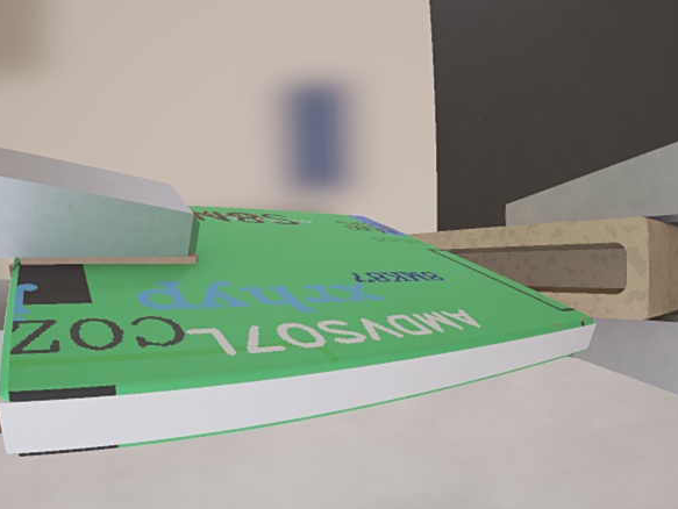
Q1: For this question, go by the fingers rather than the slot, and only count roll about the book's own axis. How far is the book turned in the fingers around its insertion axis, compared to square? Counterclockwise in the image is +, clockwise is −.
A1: 6°
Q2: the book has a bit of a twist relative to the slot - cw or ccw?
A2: cw
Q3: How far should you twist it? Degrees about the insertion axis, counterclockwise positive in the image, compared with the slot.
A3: +19
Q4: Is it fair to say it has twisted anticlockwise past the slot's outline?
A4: No
